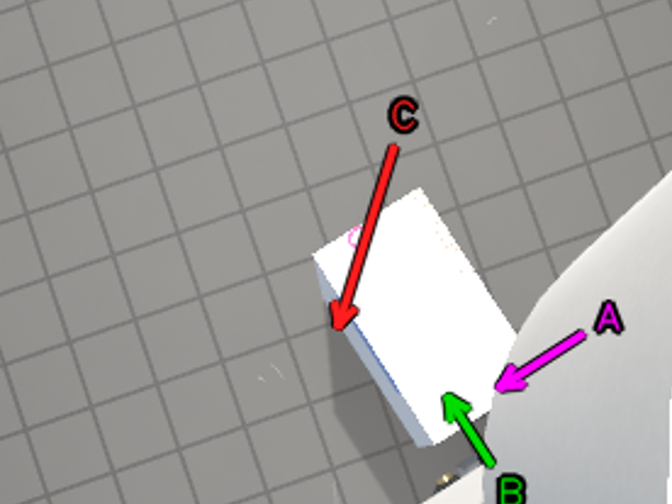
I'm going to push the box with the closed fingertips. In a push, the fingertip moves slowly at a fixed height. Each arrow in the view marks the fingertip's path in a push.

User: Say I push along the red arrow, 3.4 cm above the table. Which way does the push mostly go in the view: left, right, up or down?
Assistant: down

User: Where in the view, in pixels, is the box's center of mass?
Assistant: (418, 333)

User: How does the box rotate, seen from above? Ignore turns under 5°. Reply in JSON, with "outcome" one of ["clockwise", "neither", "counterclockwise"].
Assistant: {"outcome": "counterclockwise"}
